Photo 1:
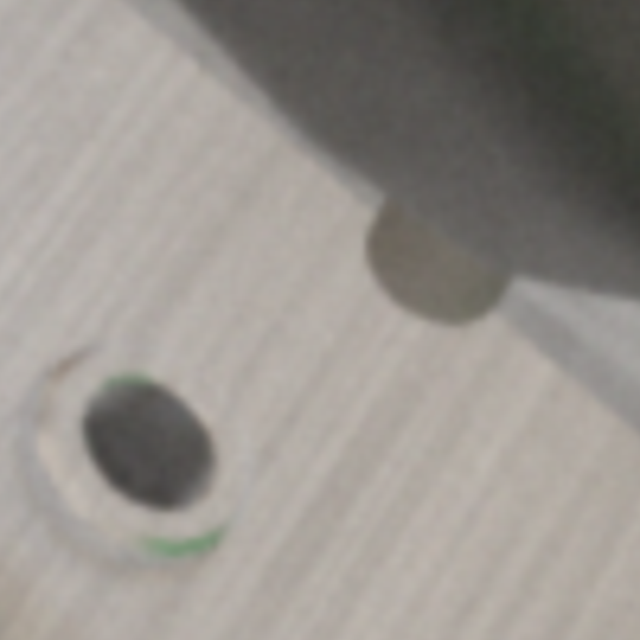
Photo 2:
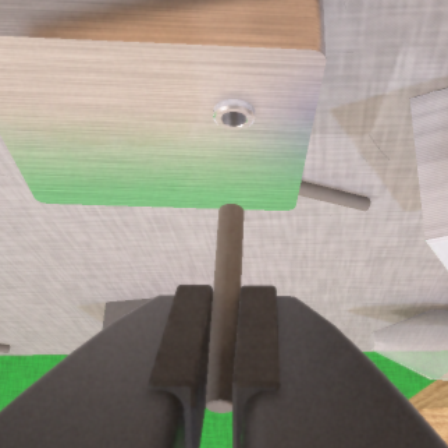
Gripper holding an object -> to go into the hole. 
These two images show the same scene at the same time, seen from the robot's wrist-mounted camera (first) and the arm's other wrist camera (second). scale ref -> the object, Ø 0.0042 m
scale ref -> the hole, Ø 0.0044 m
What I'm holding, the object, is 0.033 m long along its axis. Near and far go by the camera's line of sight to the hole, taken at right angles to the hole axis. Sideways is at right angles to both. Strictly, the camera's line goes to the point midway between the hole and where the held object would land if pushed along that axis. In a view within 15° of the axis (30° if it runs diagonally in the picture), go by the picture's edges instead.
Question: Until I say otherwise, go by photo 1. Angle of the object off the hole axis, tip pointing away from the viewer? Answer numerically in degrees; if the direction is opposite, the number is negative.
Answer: 3.4
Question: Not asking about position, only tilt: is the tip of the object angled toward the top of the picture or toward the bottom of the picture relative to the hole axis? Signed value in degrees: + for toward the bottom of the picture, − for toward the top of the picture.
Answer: 10.4
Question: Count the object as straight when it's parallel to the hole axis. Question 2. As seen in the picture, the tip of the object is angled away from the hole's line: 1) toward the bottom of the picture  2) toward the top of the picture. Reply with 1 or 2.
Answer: 1
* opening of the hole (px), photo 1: (152, 443)
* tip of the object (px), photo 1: (433, 265)
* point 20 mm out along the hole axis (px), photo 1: (449, 200)
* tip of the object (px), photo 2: (231, 210)
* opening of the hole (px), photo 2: (234, 119)
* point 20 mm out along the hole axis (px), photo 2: (230, 224)
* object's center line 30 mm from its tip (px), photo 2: (222, 385)
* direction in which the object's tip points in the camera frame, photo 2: [0.00, -0.79, 0.61]
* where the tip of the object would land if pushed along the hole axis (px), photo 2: (234, 123)
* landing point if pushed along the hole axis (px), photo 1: (182, 465)
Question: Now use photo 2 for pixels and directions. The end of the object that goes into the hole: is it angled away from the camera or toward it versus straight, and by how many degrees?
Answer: Away from the camera, 10.9°
